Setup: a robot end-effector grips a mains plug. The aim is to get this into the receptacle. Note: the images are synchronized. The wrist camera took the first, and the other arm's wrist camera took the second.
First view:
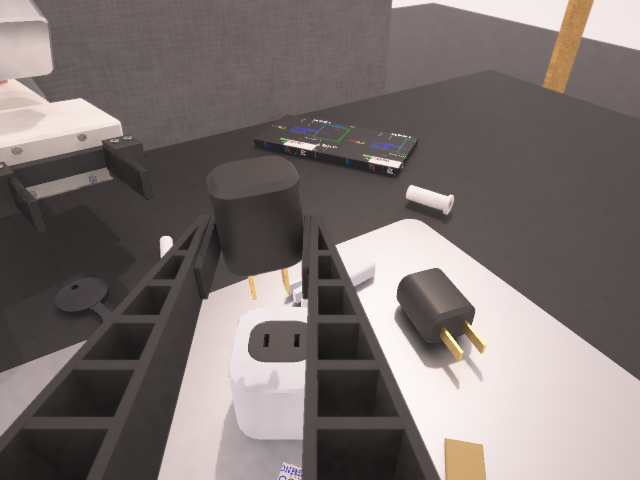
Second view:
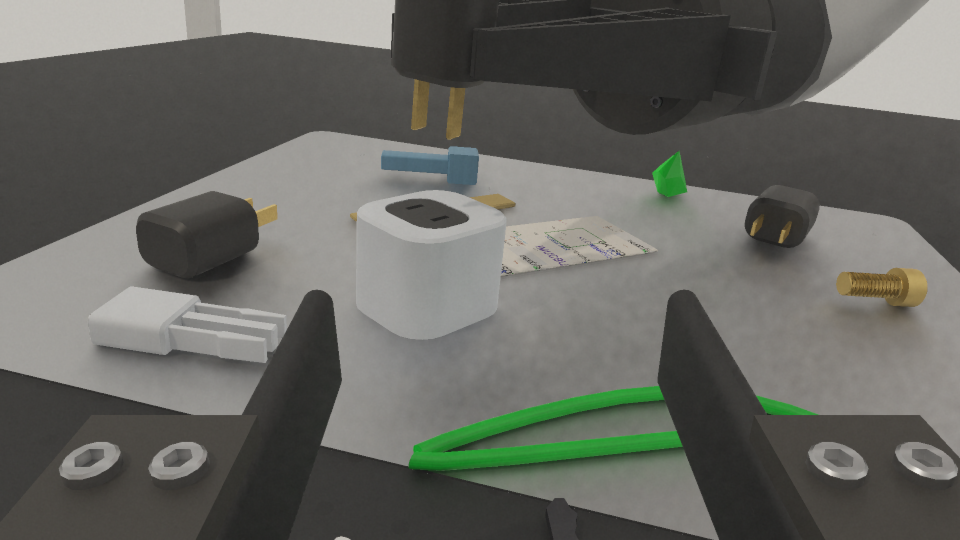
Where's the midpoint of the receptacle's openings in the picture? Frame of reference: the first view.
(281, 340)
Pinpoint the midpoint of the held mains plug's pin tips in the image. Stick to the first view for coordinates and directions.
(270, 291)
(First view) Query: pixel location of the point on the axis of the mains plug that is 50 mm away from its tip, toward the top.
(252, 175)
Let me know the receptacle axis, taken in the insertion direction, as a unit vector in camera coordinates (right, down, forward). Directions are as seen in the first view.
[0.00, 0.79, 0.61]
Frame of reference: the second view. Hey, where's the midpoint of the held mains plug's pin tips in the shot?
(435, 133)
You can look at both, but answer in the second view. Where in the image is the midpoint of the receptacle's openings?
(427, 212)
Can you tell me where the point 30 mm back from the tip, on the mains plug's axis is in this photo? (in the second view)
(444, 32)
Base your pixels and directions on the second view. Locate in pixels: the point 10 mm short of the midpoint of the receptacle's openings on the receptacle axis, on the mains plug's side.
(428, 183)
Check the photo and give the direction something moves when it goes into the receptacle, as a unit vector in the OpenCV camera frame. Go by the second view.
[-0.09, 0.91, 0.41]
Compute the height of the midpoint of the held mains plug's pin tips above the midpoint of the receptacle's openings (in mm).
27 mm
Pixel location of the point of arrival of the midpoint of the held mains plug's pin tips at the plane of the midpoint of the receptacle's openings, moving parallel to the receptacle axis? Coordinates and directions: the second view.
(430, 215)
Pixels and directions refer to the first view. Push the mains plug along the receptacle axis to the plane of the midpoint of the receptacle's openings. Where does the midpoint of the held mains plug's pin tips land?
(274, 338)
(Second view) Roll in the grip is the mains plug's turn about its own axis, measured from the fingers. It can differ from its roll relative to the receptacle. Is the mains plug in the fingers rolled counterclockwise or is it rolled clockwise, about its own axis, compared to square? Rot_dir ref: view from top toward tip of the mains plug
counterclockwise
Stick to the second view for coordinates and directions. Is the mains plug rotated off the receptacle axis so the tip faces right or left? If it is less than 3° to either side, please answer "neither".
neither
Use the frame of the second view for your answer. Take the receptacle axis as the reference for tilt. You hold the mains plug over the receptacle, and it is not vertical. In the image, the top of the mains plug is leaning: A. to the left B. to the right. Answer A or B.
B
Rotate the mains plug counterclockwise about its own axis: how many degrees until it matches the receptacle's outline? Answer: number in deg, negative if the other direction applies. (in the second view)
-16
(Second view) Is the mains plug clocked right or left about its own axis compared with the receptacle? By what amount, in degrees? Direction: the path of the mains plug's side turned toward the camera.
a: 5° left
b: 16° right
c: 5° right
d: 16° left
b
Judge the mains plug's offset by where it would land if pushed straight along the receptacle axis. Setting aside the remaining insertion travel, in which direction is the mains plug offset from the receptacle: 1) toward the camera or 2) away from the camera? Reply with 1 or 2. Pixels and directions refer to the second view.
1
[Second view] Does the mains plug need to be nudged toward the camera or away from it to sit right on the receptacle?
Away from it
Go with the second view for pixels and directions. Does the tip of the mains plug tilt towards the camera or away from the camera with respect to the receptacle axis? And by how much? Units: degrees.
away, 2°
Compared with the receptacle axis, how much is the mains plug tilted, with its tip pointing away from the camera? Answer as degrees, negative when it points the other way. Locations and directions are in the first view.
0
